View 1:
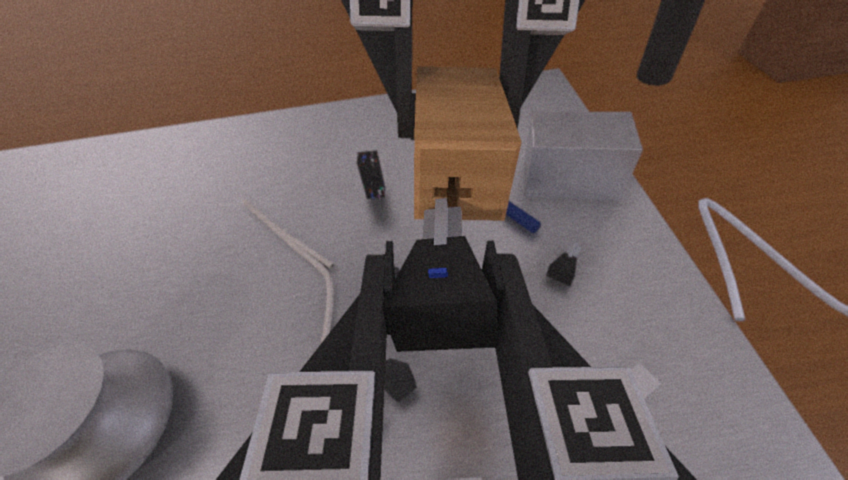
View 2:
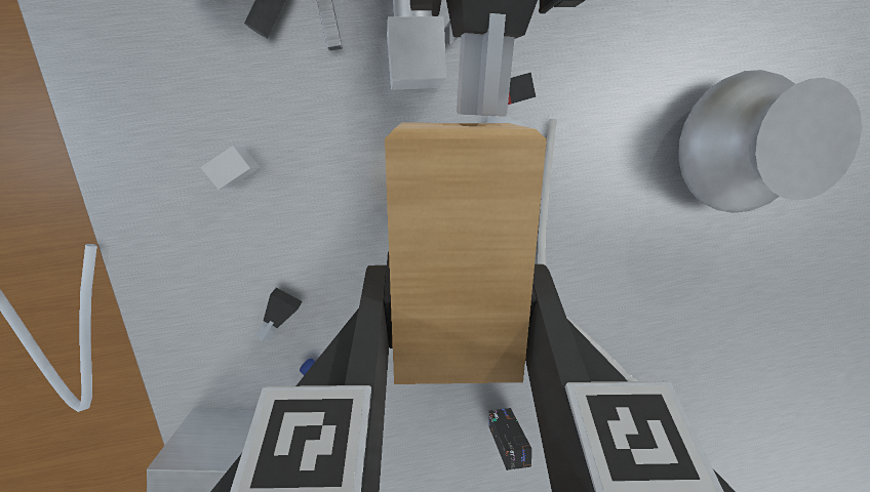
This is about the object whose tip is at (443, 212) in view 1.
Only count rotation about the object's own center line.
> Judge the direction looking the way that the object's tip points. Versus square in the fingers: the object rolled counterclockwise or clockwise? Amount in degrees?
Counterclockwise, 10 degrees

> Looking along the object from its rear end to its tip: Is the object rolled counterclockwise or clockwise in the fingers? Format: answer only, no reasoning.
Counterclockwise
